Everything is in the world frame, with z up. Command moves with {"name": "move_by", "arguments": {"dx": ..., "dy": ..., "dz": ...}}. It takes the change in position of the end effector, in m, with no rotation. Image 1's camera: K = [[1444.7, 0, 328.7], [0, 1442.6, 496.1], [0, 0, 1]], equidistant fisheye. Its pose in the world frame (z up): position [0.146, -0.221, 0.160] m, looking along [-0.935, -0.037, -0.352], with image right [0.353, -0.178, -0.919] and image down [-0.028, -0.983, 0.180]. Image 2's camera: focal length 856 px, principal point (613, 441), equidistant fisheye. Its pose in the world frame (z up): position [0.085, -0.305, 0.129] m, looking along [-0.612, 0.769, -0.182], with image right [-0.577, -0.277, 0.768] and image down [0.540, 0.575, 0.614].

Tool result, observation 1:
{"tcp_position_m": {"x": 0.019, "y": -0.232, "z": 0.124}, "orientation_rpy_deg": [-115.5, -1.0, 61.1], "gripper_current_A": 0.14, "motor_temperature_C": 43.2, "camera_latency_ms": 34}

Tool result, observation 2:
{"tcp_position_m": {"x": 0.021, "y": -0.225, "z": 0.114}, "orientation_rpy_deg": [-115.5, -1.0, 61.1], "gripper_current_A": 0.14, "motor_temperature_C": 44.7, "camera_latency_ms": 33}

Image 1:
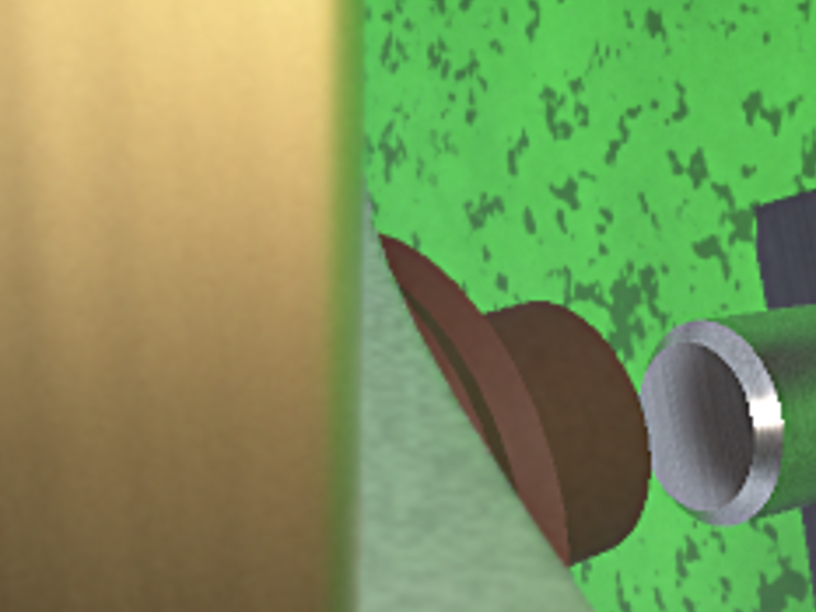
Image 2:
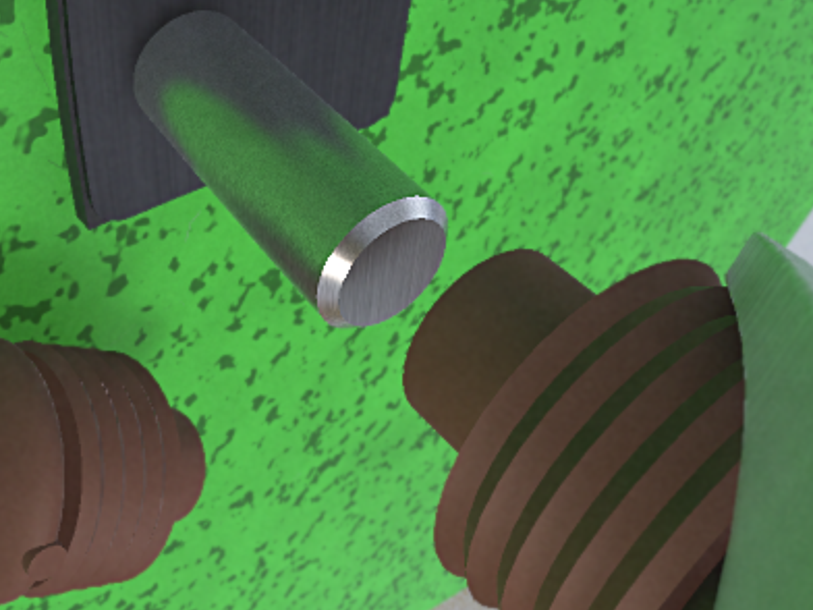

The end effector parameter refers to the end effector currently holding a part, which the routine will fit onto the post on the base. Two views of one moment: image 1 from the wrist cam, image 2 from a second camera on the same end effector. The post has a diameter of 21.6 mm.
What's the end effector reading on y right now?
-0.225 m

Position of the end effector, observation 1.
{"x": 0.019, "y": -0.232, "z": 0.124}

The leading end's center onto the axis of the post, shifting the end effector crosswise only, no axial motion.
{"name": "move_by", "arguments": {"dx": 0.005, "dy": -0.002, "dz": -0.001}}
